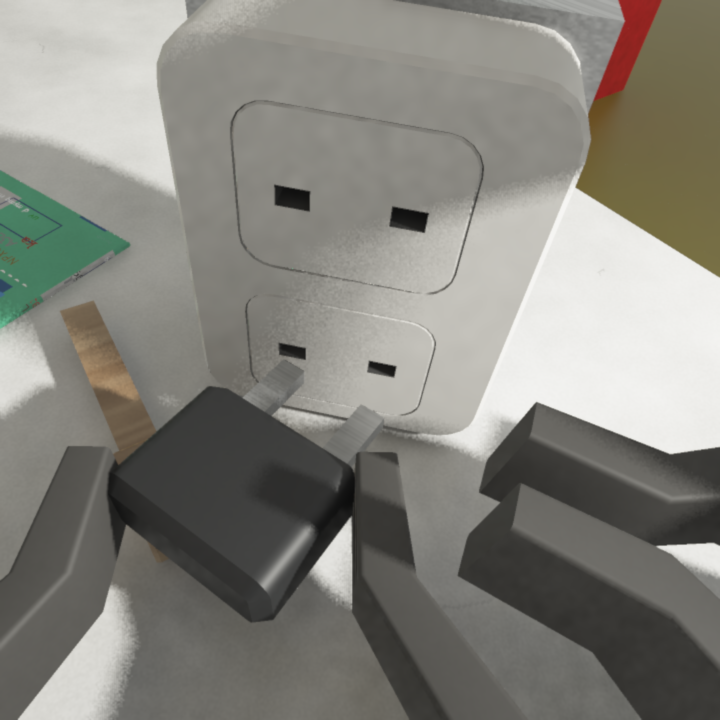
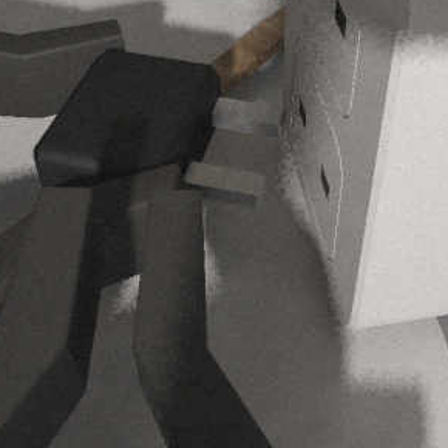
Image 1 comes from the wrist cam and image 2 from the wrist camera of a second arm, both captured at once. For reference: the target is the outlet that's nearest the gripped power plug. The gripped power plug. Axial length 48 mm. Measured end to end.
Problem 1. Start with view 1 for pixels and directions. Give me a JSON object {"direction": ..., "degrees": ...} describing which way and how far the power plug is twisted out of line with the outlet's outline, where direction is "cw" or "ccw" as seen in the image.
{"direction": "ccw", "degrees": 2}

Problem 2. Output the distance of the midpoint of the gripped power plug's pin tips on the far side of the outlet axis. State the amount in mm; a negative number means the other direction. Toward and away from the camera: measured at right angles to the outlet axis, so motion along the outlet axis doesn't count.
0.0

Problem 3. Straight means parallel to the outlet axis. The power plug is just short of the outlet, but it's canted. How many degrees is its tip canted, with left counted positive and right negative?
-23°

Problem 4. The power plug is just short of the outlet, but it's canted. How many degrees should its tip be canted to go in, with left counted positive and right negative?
+23°
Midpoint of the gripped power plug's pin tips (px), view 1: (333, 391)
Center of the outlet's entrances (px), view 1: (336, 360)
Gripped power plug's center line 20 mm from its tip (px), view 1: (277, 451)
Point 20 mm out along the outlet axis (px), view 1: (317, 427)
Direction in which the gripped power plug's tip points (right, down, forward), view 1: [0.56, -0.60, 0.57]
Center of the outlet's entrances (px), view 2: (313, 146)
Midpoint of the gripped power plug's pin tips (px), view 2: (273, 155)
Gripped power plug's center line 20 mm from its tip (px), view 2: (187, 140)
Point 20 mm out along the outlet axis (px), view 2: (225, 157)
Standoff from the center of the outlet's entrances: 9.4 mm
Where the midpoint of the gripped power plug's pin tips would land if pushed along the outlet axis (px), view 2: (314, 150)
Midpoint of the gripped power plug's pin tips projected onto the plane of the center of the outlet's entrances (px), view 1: (341, 361)

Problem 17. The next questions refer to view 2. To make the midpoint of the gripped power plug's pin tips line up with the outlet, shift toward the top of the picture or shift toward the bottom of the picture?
Up
